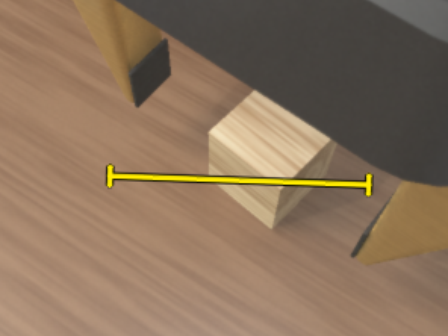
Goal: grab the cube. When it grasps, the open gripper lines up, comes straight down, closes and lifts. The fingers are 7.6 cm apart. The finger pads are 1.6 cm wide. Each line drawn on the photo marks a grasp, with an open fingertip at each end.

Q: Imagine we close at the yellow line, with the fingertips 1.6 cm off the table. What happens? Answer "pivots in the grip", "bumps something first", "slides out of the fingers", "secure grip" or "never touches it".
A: slides out of the fingers
